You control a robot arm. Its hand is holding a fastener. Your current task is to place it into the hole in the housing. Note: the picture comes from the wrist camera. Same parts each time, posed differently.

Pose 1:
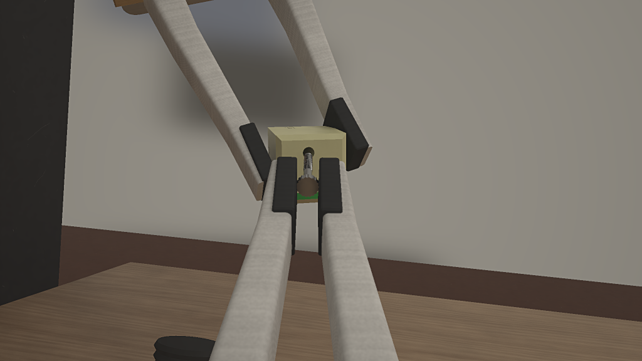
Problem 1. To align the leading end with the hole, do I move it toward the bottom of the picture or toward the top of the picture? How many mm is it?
down, 0.2 mm
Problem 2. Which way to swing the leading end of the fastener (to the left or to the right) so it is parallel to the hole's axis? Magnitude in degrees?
left, 10°
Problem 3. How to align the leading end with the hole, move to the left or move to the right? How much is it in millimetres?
right, 1.9 mm
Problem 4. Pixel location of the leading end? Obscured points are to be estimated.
[308, 156]

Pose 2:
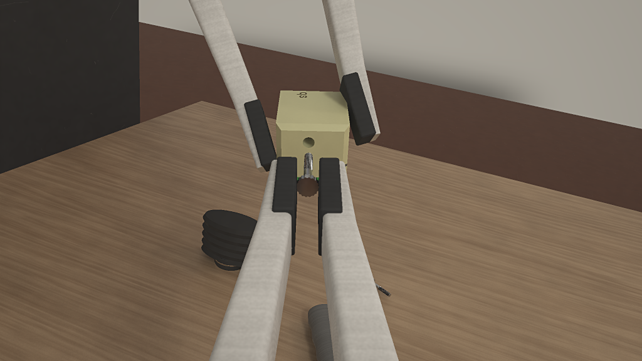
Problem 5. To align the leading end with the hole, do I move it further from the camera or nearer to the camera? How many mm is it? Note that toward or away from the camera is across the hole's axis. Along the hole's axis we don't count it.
nearer, 0.6 mm
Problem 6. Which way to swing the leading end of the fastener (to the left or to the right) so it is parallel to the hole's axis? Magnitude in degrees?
0°
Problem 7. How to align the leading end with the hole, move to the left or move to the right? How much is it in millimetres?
left, 0.1 mm
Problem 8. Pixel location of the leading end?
[308, 156]

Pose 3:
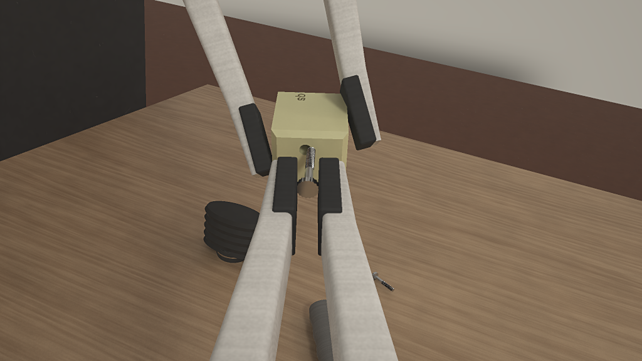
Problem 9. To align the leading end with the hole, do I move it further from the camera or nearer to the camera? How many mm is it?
further, 0.2 mm
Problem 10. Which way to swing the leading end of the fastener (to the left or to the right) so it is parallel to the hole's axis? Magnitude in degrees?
left, 2°
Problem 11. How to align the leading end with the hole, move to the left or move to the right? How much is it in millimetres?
left, 2.1 mm
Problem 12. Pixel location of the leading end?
[311, 150]

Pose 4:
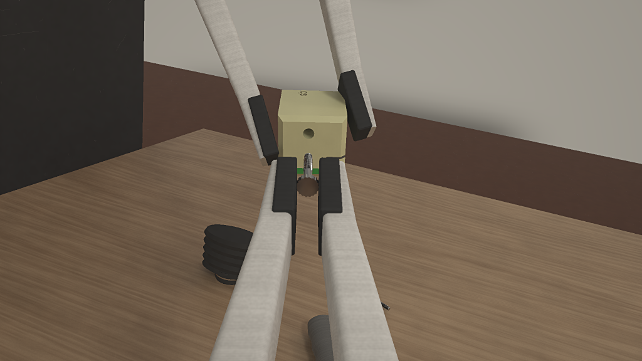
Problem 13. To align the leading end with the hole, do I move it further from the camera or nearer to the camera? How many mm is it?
0.0 mm
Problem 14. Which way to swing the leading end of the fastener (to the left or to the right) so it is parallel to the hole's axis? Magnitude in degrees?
0°
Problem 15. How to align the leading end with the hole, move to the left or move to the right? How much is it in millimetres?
0.0 mm
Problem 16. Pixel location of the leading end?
[308, 156]

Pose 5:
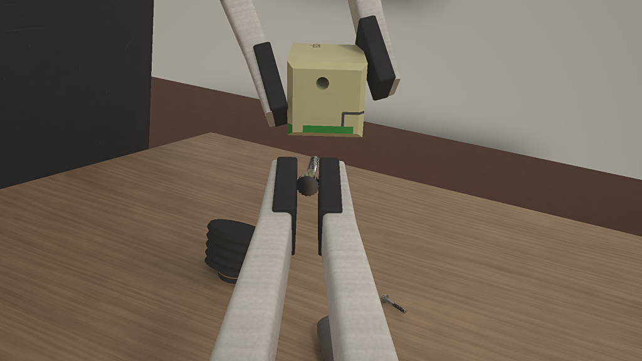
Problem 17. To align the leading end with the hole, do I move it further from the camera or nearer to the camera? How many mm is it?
nearer, 26.4 mm
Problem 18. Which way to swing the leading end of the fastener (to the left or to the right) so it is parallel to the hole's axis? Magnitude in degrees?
left, 5°
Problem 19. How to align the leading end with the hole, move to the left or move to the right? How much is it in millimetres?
right, 2.0 mm
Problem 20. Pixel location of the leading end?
[314, 159]

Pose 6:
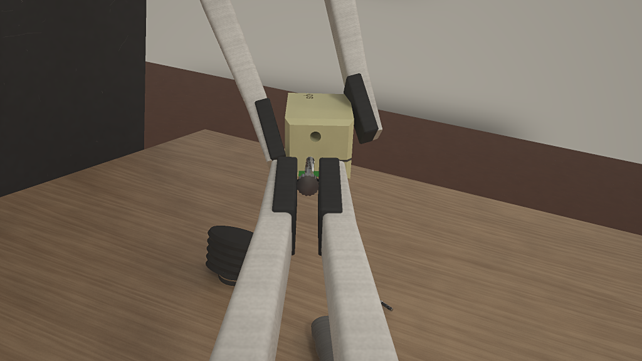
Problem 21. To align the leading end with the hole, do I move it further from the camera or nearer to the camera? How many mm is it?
further, 0.1 mm
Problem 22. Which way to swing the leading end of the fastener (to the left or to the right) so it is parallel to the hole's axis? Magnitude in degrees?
left, 2°
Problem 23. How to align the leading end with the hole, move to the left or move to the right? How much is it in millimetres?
right, 1.9 mm
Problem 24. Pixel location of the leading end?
[310, 160]

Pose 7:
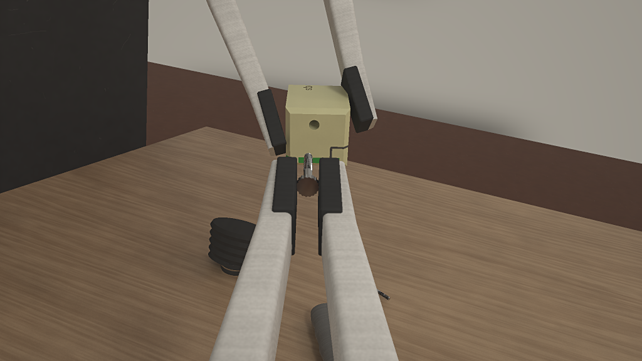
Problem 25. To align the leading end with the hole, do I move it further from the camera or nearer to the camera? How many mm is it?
further, 2.3 mm
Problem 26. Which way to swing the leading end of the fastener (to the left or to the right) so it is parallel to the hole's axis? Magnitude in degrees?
0°
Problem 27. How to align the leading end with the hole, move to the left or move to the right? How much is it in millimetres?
right, 2.2 mm
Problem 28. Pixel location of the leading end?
[308, 156]

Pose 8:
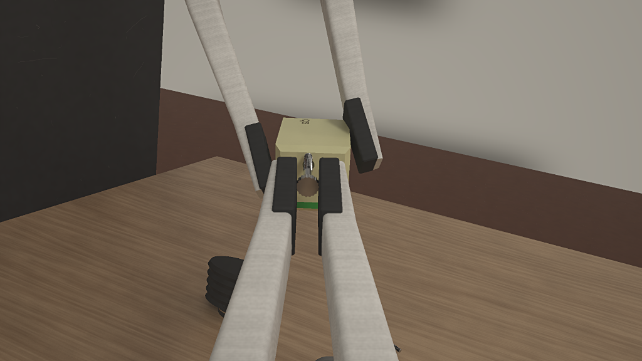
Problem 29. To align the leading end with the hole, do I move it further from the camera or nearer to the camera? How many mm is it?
further, 3.7 mm
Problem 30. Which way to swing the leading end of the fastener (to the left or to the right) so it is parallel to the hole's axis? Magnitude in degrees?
right, 3°
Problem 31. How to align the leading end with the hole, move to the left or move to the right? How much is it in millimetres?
right, 0.4 mm
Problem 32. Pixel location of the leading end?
[308, 156]
